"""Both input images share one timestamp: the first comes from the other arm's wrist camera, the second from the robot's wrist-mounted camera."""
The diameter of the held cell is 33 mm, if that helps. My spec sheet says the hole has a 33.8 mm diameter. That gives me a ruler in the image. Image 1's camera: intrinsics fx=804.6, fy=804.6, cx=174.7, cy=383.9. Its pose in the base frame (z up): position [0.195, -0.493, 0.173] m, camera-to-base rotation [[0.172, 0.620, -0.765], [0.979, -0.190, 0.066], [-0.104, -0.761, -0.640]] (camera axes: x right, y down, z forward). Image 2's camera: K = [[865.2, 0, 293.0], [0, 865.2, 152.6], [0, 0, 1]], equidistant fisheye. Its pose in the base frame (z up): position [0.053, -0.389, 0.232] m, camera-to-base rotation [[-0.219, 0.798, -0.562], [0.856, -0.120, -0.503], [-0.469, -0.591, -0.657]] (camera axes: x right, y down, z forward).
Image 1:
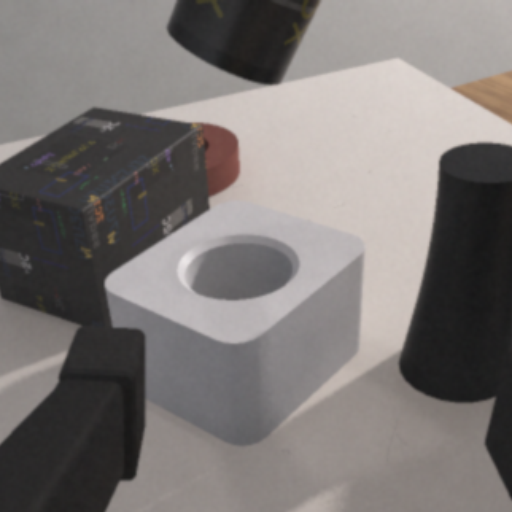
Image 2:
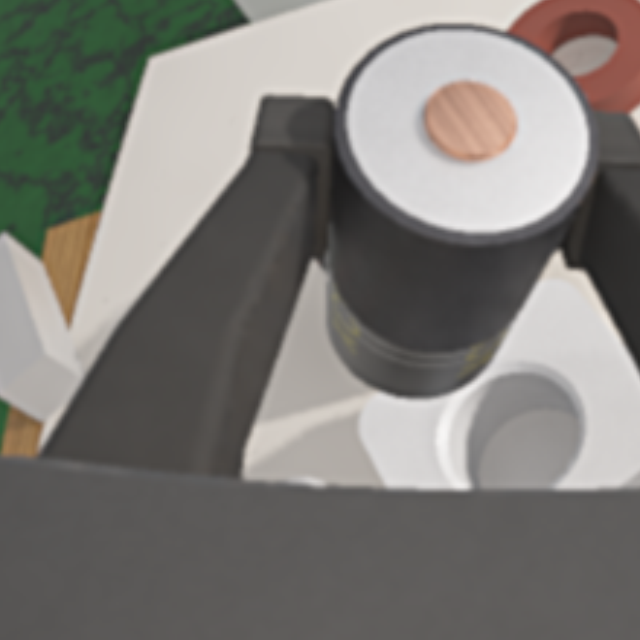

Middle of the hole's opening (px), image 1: (237, 265)
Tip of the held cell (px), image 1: (224, 54)
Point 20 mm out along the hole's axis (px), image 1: (234, 207)
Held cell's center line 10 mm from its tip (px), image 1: (241, 16)
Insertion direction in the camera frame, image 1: [0.10, 0.76, 0.64]
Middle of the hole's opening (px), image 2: (510, 431)
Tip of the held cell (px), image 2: (415, 314)
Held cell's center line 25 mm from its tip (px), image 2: (433, 254)
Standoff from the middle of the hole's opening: 63.8 mm
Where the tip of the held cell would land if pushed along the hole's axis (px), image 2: (510, 431)
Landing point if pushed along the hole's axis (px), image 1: (238, 265)

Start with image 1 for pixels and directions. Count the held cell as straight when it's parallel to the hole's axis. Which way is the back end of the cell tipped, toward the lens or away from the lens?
Away from the lens

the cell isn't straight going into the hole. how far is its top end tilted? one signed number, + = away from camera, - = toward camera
+3.3°

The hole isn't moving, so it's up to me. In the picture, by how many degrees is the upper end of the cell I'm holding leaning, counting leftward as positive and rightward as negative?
-28.3°

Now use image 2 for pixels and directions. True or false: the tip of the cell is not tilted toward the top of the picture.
False
